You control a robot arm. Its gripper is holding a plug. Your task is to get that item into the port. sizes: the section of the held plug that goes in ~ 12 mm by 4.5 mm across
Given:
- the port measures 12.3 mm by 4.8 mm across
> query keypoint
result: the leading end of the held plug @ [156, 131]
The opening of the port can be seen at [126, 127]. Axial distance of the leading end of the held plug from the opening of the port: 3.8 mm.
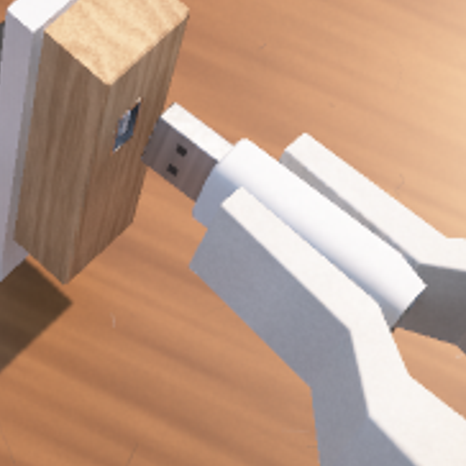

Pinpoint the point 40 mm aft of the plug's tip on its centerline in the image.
[361, 286]
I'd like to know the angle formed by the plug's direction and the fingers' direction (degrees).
4°
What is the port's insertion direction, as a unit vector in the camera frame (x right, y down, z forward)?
[-0.70, -0.65, 0.31]
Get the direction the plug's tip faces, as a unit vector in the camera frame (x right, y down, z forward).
[-0.75, -0.60, 0.28]
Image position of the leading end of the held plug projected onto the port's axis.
[143, 142]
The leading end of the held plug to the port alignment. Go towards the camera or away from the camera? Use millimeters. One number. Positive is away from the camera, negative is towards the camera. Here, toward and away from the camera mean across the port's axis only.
-1.5
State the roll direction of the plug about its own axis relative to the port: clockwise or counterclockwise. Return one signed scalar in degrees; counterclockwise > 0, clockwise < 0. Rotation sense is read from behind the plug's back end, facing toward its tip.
-13
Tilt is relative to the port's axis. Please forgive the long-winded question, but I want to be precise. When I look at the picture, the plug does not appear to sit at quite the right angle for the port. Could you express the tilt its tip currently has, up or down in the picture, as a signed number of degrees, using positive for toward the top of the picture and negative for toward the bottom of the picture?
-4°
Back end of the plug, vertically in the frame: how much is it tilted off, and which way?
4°, up
